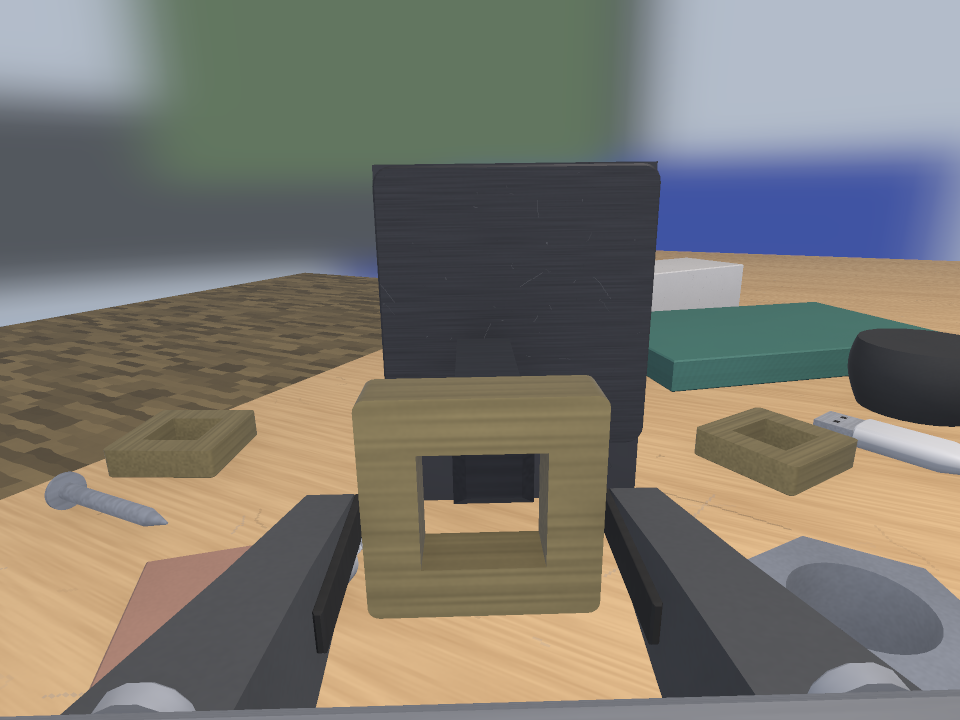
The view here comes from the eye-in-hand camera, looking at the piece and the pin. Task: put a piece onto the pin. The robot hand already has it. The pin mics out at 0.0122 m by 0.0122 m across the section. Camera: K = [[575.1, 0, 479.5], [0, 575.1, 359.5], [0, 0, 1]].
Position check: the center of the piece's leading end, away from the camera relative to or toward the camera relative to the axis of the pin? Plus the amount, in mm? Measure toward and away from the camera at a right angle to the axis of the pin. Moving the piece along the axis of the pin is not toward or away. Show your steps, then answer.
Leading end at (481, 481), pin at (494, 473)
Gap along the axis ≈ 0.2 mm
Pushed straight on, it lands at (481, 480)
Its miss has a component of 6.6 px away from the camera
Scale that way ≈ 6.16 px/mm
Offset = 6.6 / 6.16 = 1.1 mm
=> 1.1 mm away

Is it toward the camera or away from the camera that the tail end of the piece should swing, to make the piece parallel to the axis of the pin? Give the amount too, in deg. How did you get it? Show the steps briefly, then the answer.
If it were straight, the piece would be seen about 28° from end-on
It's seen about 28° from end-on
Its tail end leans 28 - 28 = 0°
=> 0°
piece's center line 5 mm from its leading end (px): (482, 498)
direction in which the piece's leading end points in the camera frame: [-0.03, -0.28, 0.96]
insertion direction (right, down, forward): [-0.02, -0.28, 0.96]
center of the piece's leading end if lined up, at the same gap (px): (494, 473)
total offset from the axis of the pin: 2.2 mm
